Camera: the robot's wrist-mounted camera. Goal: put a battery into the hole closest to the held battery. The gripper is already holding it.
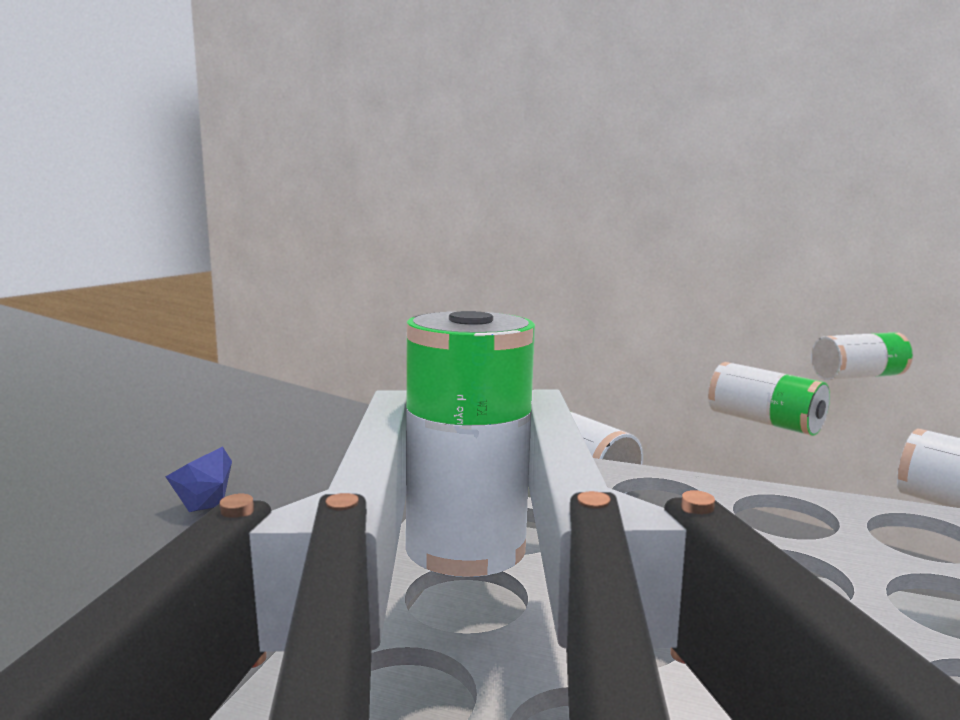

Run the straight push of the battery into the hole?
Yes. It's lined up and straight, so push it straight in.
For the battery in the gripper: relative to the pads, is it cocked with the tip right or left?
left
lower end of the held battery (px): (465, 548)
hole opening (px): (466, 596)
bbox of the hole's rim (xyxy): [404, 564, 527, 633]
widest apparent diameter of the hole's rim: 123 px
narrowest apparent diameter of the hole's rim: 68 px
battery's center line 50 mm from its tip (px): (470, 320)
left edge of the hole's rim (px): (405, 596)
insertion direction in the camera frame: [-0.01, 0.97, 0.25]
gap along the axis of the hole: 11.5 mm
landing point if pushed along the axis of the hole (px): (465, 595)
